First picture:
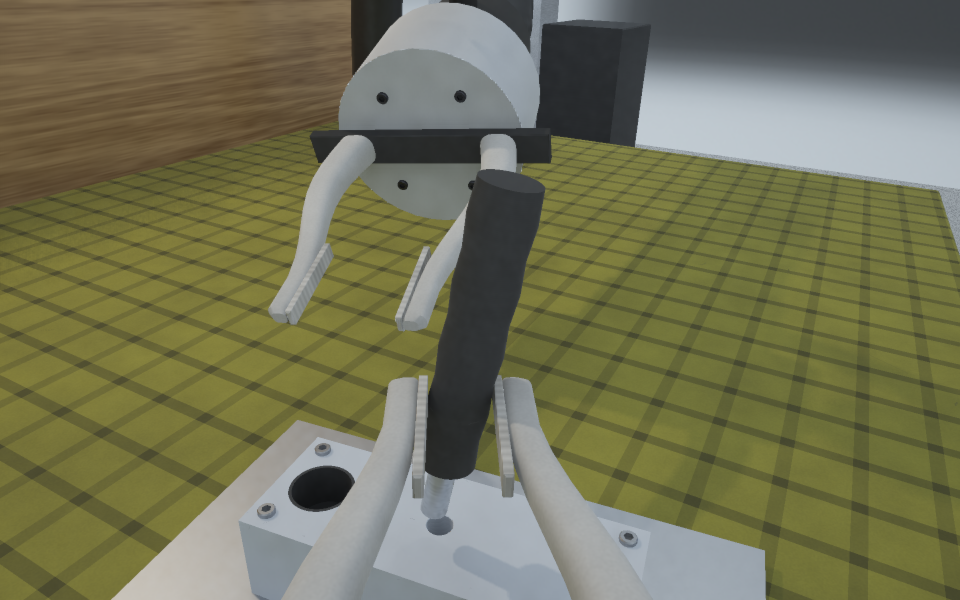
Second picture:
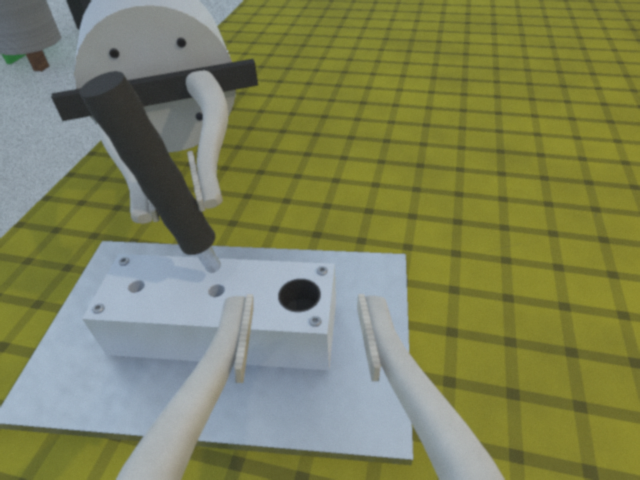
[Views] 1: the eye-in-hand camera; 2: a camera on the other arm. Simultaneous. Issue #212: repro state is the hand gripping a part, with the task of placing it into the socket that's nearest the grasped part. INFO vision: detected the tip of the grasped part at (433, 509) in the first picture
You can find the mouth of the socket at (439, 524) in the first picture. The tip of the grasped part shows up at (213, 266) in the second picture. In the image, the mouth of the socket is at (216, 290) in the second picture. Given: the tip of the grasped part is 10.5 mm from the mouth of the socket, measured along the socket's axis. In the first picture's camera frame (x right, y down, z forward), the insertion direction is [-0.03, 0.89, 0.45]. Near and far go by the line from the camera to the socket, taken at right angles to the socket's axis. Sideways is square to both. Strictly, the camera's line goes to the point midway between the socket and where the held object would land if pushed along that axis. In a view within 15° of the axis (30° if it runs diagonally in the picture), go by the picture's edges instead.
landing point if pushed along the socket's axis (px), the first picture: (433, 538)
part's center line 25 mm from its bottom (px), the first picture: (450, 435)
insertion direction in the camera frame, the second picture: [0.04, 0.71, 0.70]
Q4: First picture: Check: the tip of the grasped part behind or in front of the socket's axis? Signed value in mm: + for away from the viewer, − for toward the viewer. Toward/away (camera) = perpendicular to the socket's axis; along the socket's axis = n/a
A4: -4.8
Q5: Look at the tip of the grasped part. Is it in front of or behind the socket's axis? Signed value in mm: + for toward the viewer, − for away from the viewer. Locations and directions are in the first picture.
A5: 4.8
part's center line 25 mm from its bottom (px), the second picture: (190, 229)
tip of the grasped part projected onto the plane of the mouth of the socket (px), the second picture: (218, 282)
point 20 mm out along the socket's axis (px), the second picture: (207, 260)
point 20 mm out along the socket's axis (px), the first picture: (439, 469)
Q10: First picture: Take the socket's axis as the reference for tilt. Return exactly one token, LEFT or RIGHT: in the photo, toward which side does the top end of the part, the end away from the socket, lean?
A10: RIGHT
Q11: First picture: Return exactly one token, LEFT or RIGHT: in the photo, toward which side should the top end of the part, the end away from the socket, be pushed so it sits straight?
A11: LEFT
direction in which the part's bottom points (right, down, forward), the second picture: [0.21, 0.66, 0.72]
